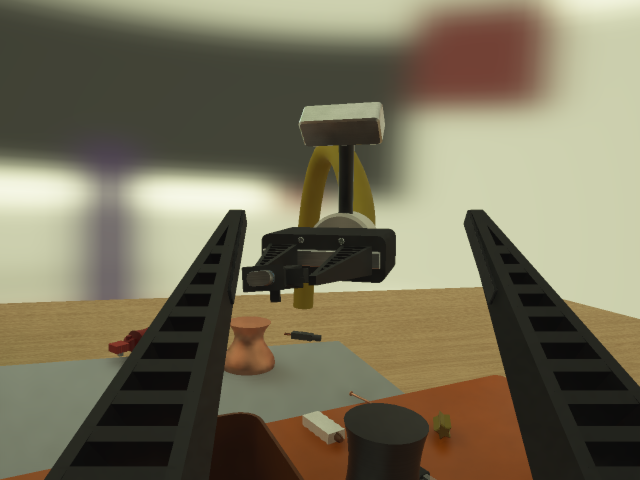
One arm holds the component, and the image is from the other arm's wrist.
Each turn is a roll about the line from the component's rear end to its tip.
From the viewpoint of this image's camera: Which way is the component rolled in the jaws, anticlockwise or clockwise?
anticlockwise
